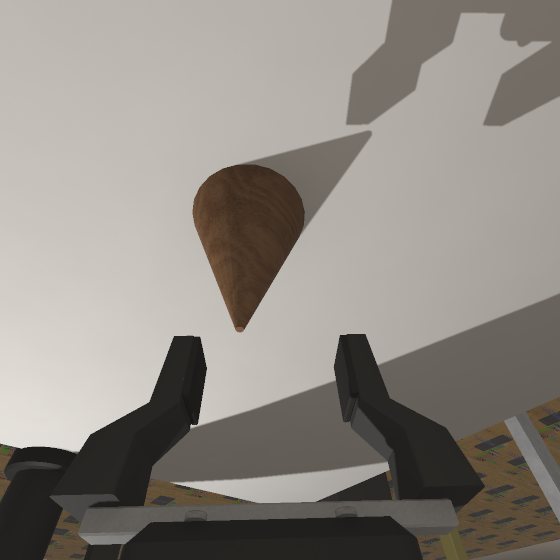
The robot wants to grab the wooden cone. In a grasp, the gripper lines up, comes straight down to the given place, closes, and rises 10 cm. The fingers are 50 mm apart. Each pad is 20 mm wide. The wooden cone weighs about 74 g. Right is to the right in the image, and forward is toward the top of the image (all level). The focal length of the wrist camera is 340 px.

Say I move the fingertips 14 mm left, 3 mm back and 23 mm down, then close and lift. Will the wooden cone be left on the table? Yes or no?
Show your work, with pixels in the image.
Open fingertips: (179, 314) and (294, 313)
Their height above the table: 84 mm
Way in: clear.
The fingers overlap it by 7 mm from their tips.
Width at the pads: 7 mm
Once gripped, the pads press on it about 20° from head-on.
Weight: about 74 g
Center of mass: (247, 240), 0 mm horizontally from the middle of where it's gripped
The pads can hold that.
Answer: No
